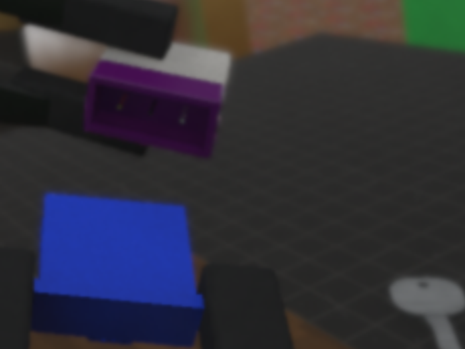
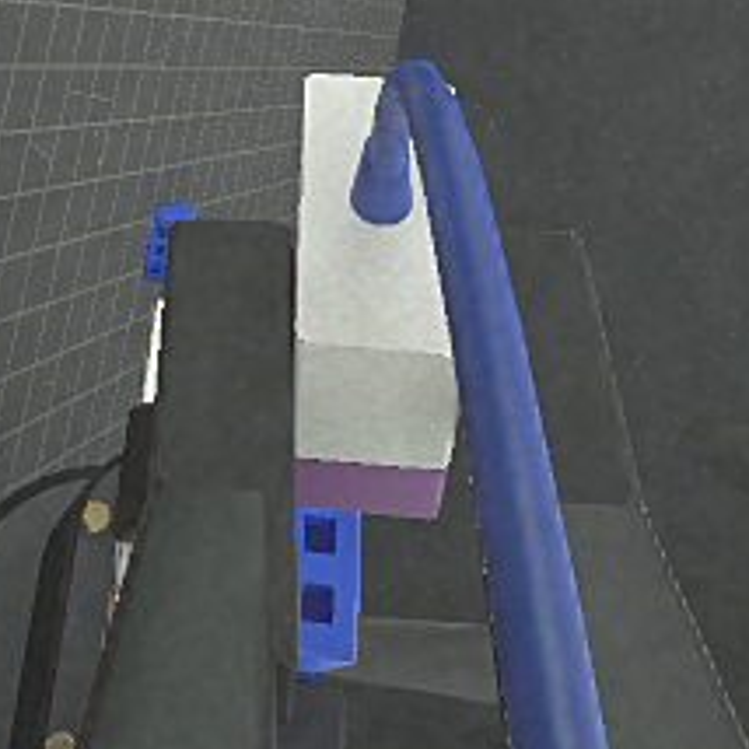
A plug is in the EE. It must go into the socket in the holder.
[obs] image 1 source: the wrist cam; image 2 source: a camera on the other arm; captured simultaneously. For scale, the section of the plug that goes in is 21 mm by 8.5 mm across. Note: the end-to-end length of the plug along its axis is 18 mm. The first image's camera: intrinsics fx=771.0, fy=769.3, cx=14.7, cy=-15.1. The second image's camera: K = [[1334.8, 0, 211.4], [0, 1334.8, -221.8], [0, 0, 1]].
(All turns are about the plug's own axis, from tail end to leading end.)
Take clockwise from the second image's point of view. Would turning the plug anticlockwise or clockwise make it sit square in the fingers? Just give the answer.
clockwise

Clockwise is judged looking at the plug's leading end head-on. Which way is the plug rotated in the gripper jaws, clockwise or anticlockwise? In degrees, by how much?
anticlockwise, 2 degrees

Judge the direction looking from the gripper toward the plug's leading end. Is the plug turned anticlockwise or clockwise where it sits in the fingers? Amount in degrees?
clockwise, 2 degrees
